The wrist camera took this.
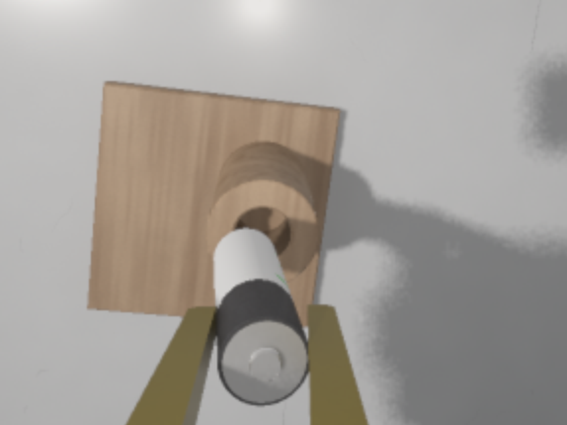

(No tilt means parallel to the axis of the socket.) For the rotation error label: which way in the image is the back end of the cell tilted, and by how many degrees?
Right, 5.0°
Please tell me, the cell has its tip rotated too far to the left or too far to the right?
Too far to the left.
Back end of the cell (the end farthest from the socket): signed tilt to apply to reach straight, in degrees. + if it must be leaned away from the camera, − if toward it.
5.4°
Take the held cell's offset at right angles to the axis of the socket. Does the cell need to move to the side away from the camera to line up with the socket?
Yes
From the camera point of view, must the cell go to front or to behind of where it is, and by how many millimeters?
To behind, 1.8 mm
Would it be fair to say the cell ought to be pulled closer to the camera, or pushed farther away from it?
pushed
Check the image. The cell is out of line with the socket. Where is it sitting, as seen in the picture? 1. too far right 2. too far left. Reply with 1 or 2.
2
